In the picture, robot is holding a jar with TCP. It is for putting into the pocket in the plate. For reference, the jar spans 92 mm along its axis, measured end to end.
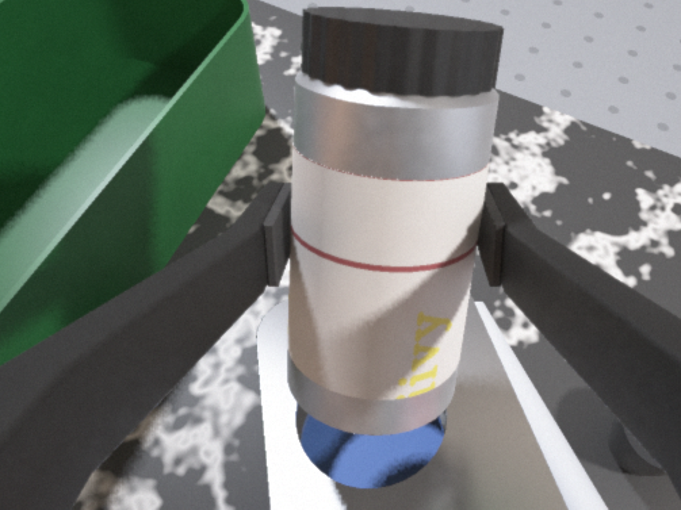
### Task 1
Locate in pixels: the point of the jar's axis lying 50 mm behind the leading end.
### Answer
(386, 202)
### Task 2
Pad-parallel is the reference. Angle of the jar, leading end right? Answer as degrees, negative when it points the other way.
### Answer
-5
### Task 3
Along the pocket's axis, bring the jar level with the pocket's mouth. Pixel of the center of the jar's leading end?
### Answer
(373, 426)
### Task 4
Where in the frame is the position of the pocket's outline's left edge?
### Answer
(295, 414)
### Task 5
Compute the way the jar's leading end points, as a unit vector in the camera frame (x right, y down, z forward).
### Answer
[-0.09, 0.93, 0.35]
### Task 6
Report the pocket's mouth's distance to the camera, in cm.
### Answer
18.6 cm
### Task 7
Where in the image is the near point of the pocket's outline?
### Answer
(374, 488)
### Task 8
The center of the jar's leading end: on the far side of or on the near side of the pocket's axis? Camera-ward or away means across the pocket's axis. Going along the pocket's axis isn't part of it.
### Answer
Near side
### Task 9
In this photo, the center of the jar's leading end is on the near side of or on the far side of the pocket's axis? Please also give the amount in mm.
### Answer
Near side, 5 mm
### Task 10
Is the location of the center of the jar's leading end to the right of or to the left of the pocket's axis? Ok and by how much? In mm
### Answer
0 mm
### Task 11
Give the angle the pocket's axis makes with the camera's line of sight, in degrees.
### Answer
29°
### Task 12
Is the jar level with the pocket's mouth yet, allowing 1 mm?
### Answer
No
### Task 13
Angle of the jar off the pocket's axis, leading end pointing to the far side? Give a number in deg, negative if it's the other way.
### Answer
-19
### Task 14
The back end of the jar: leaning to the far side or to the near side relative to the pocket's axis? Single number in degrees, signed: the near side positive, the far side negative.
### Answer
-19
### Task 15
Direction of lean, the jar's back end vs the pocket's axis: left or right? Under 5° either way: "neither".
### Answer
Right
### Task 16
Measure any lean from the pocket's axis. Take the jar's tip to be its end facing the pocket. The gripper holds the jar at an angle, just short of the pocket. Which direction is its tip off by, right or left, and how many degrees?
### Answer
Left, 6 degrees
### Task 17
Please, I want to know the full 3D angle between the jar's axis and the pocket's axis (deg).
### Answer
20°
